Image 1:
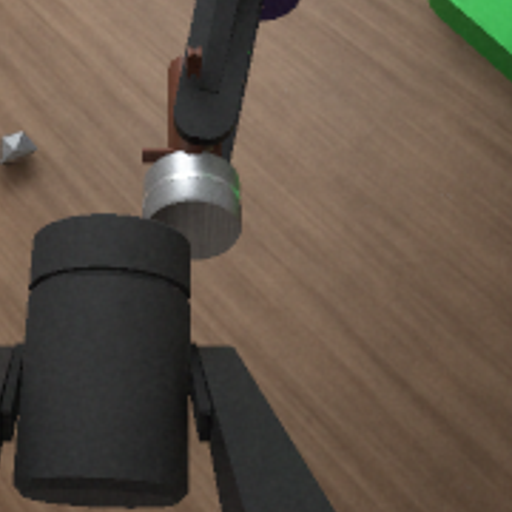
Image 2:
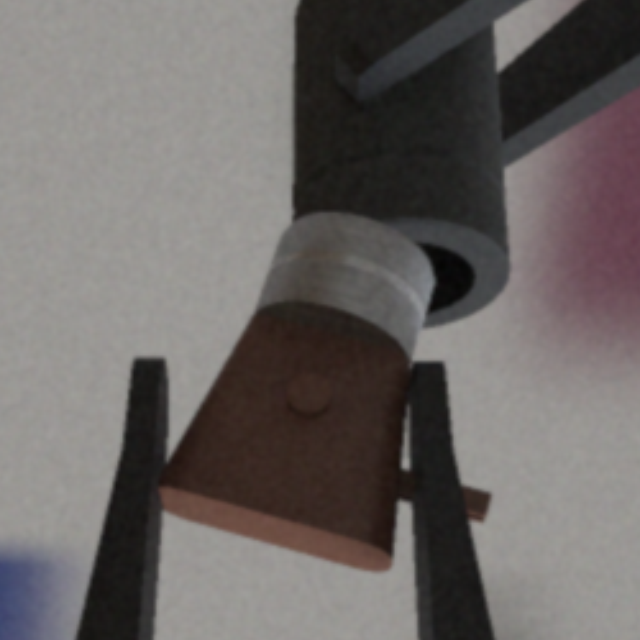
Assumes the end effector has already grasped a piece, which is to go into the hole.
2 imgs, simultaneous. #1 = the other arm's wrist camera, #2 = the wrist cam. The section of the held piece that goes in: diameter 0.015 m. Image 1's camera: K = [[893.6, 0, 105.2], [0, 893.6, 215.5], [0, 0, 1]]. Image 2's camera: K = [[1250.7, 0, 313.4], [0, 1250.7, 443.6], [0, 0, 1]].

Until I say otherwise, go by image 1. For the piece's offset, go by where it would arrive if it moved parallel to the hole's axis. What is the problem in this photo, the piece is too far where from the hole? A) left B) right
B
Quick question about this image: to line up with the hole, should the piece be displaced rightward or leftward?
It should be displaced leftward.
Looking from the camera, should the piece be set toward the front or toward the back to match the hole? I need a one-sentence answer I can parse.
It should be set toward the front.
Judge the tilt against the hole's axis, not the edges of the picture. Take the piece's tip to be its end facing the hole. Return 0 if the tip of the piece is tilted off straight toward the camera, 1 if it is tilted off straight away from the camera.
0
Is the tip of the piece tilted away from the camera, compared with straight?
No
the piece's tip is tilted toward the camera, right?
yes
